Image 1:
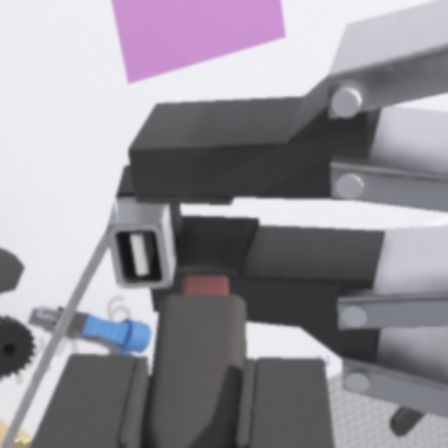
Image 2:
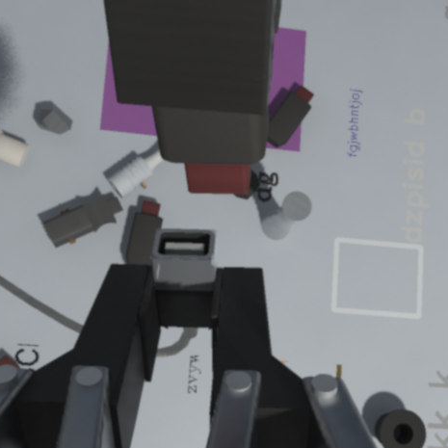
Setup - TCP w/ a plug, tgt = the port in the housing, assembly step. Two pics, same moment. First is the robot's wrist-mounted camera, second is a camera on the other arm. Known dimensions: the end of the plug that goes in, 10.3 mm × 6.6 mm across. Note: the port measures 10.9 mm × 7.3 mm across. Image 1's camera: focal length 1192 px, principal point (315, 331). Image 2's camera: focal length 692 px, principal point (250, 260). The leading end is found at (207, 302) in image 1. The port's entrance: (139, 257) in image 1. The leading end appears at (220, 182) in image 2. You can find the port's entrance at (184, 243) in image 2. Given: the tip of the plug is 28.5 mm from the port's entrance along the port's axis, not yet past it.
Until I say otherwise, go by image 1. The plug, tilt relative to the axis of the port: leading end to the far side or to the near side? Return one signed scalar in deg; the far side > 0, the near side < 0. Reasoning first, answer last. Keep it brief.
Leading end at (207, 302)
30 mm back along its center line: (196, 442)
If it were straight, that would be at (189, 432)
The difference has a component of 9.3 px to the far side
At about 5.81 px/mm, that's 9.3 / 5.81 = 1.6 mm
Its tail end leans asin(1.6 / 30) = 3° that way, so its leading end points to the near side
Answer: -3

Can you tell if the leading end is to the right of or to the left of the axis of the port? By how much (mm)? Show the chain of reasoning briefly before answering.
Leading end at (207, 302), port at (139, 257)
Gap along the axis ≈ 28.5 mm
Pushed straight in, it lands at (220, 207)
Its miss has a component of 70.5 px right
Scale that way ≈ 5.84 px/mm
Offset = 70.5 / 5.84 = 12.1 mm
Answer: right, 12.1 mm

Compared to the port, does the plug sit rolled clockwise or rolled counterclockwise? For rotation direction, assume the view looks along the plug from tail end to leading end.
clockwise

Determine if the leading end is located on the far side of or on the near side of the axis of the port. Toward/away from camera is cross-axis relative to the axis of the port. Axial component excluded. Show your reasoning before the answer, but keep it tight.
Image 1: leading end at (207, 302), port at (139, 257)
Image 2: leading end at (220, 182), port at (184, 243)
Let g be the gap along the axis, d the offset away from image 1's camera, and s the offset to the right in image 1
s ≈ 12.1 mm
In image 1 it looks 4.3 mm out along the axis: 0.55 g + 0.84 d - 0.04 s = 4.3
In image 2 it looks 6.8 mm across the axis (right is positive): -0.91 d - 0.41 s = 6.8
Solving: g = 28.4 mm, d = -12.9 mm
Answer: near side

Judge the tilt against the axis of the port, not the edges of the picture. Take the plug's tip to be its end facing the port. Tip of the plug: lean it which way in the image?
Right
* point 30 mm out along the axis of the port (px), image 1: (115, 360)
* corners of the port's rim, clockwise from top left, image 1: (113, 231), (155, 229), (163, 282), (123, 284)
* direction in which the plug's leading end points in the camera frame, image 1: [-0.02, -0.63, 0.77]
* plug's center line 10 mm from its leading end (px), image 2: (215, 133)
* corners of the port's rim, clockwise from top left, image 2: (161, 231), (210, 233), (208, 256), (157, 254)
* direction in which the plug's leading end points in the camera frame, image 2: [0.05, 0.70, 0.71]
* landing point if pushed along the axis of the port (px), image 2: (222, 296)
